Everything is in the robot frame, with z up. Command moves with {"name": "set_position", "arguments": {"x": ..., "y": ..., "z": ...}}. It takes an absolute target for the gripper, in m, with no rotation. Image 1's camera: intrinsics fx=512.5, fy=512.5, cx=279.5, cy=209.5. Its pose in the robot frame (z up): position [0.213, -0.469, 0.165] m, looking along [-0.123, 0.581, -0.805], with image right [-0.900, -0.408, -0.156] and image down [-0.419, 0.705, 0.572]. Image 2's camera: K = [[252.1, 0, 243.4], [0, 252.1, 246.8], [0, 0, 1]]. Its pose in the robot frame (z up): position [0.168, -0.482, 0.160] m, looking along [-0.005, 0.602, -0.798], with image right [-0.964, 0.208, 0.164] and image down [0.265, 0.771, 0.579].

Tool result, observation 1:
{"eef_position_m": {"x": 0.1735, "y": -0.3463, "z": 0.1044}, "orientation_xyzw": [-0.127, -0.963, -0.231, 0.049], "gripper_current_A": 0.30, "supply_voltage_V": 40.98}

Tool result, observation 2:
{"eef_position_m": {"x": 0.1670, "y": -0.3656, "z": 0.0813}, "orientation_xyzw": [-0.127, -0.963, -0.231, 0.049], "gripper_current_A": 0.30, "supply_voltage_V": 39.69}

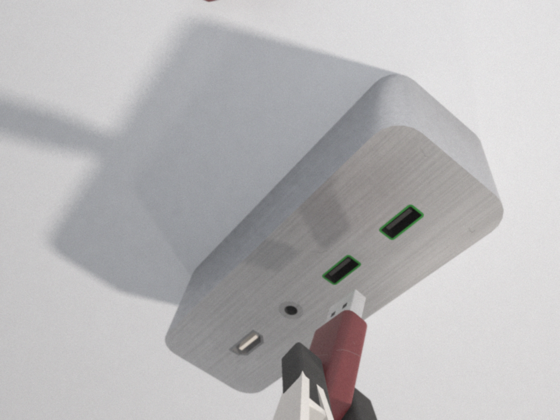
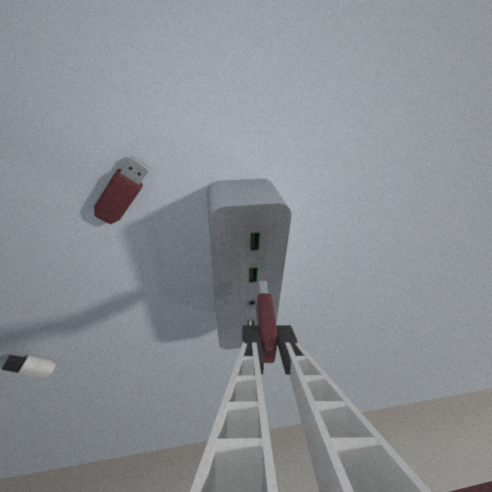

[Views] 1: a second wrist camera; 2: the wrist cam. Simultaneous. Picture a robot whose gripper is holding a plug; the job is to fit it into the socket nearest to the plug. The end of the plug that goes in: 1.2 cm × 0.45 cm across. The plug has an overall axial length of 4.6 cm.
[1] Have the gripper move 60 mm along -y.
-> {"name": "set_position", "arguments": {"x": 0.1670, "y": -0.4256, "z": 0.0813}}
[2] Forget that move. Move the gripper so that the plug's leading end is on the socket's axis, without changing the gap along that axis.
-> {"name": "set_position", "arguments": {"x": 0.1704, "y": -0.3663, "z": 0.0813}}
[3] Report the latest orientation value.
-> [-0.127, -0.963, -0.231, 0.049]
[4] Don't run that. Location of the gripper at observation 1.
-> {"x": 0.1735, "y": -0.3463, "z": 0.1044}
